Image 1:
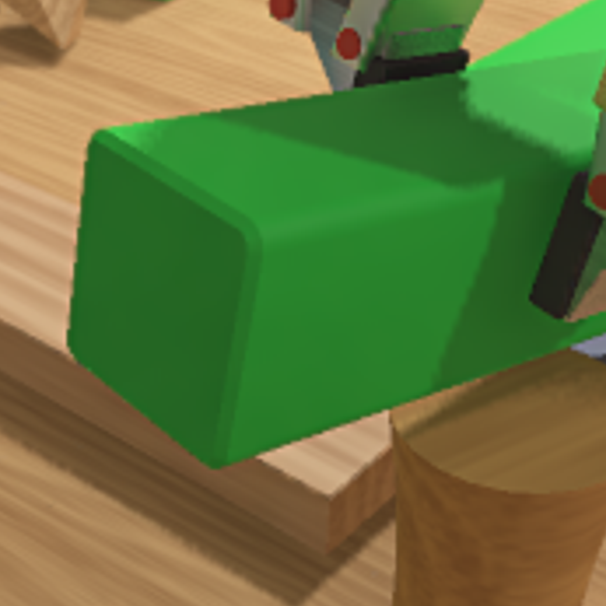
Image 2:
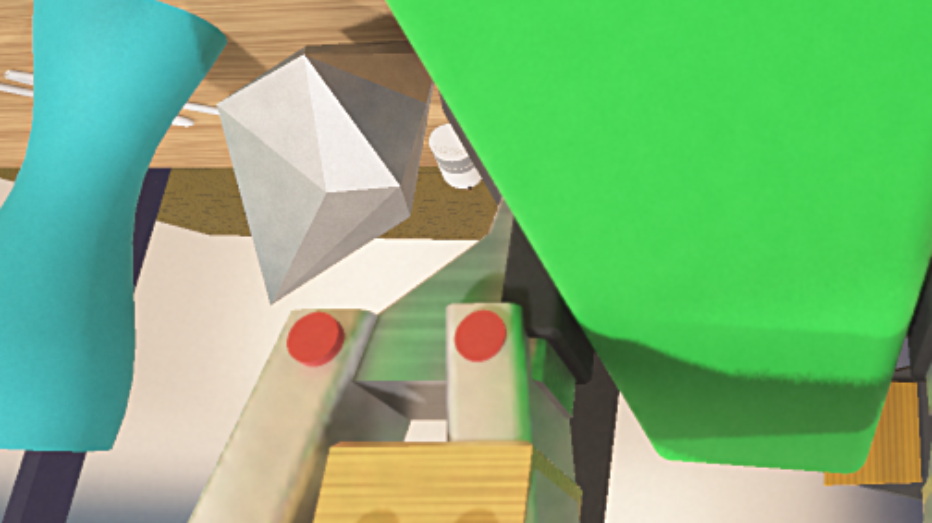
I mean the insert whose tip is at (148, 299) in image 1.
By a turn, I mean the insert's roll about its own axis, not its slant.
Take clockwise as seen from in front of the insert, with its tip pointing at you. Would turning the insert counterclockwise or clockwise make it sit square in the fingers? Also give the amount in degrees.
clockwise, 4 degrees

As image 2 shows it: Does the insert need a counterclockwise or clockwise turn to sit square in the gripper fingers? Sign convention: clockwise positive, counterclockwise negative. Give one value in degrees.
-4

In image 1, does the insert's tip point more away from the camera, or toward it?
toward

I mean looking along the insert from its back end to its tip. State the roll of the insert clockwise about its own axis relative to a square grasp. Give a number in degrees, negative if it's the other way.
4
